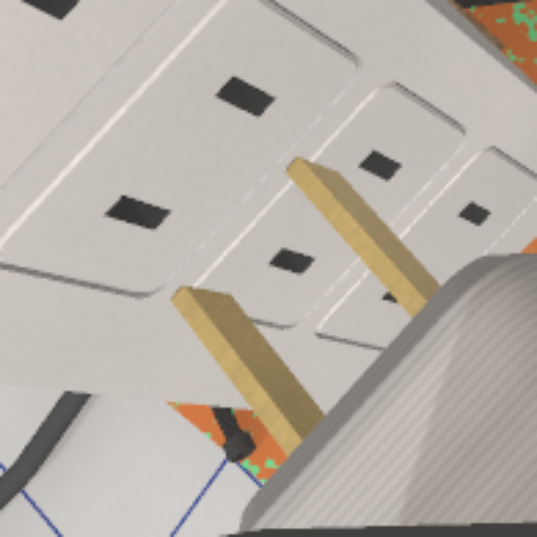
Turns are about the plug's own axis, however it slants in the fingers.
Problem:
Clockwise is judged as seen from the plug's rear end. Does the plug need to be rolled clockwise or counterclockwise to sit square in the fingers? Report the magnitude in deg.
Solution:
17 degrees counterclockwise
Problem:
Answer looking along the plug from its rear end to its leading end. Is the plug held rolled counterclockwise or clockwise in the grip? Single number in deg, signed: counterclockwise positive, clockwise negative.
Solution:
-17
